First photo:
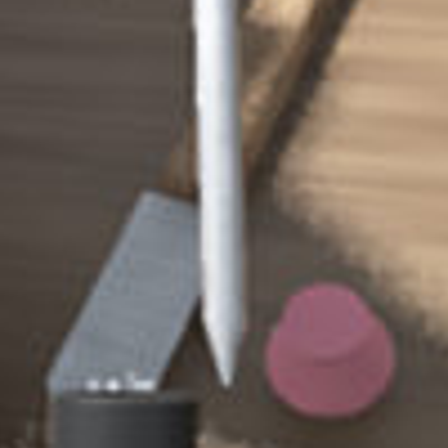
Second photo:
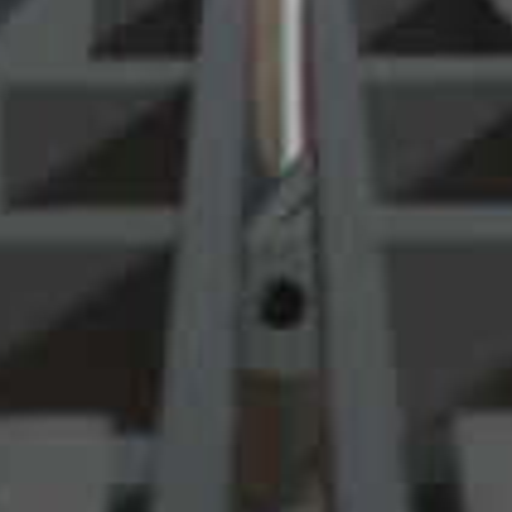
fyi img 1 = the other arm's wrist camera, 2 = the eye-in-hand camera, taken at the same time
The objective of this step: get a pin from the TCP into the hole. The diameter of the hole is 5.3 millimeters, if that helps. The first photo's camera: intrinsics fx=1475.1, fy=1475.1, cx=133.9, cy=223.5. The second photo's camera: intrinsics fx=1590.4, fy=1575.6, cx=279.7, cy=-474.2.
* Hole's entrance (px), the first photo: (125, 394)
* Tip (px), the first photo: (227, 384)
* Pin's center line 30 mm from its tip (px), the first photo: (218, 56)
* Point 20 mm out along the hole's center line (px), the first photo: (126, 187)
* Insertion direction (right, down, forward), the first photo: [-0.01, 1.00, -0.05]
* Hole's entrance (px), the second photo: (280, 303)
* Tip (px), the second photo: (278, 178)
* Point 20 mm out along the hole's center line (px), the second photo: (276, 187)
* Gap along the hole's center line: 1.5 mm
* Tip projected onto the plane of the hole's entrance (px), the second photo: (279, 186)
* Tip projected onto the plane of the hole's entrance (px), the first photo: (227, 401)

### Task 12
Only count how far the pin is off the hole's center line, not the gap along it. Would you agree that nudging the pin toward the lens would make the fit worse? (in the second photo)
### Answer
No

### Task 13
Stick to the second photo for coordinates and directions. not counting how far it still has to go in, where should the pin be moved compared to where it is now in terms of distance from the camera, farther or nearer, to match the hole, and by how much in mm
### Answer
nearer, 12.9 mm

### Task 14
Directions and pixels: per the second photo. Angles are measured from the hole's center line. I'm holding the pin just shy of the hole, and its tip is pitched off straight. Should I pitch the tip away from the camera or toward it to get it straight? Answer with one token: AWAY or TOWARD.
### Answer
TOWARD

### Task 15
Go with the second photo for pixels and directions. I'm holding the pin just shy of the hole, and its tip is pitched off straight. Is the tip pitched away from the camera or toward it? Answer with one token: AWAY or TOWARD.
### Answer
AWAY
